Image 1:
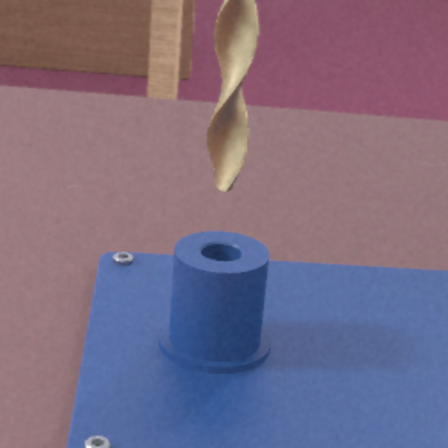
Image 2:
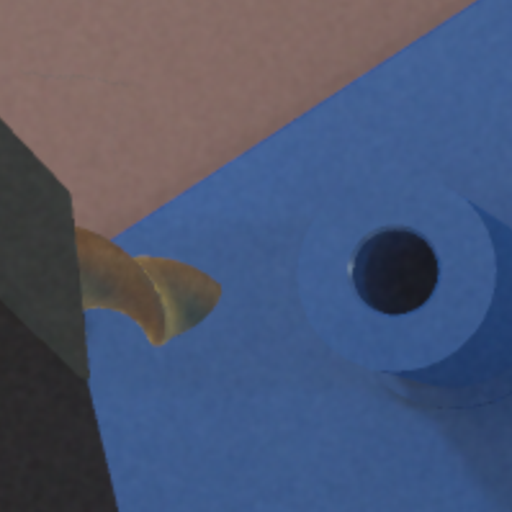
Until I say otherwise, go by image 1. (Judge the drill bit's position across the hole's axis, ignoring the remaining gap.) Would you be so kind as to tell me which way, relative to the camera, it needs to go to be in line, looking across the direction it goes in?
Away from the camera
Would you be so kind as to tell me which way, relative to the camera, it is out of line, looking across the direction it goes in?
Toward the camera
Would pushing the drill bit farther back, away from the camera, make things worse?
No
